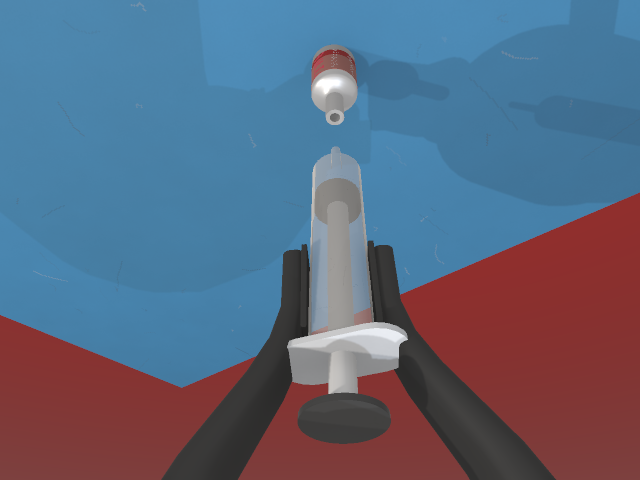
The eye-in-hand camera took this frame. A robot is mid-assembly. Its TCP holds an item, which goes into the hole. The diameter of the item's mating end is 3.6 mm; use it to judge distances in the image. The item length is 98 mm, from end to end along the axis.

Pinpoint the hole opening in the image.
[335, 117]
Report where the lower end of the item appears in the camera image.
[335, 149]
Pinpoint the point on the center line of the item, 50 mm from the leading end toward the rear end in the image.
[338, 252]
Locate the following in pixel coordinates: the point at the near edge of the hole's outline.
[334, 113]
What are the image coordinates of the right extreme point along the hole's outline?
[340, 117]
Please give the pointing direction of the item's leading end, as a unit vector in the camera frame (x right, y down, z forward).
[0.01, -0.69, 0.73]
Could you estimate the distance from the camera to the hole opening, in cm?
19.3 cm
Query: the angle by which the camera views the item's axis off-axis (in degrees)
33°
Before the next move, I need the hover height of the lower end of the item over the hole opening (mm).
23.5 mm
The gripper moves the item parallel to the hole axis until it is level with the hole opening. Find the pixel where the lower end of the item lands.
[334, 109]
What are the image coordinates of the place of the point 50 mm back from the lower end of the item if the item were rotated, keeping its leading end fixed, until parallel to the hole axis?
[338, 265]
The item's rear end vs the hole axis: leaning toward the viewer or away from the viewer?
Toward
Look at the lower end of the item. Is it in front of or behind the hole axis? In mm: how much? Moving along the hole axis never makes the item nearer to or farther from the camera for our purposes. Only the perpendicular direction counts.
In front, 3.6 mm
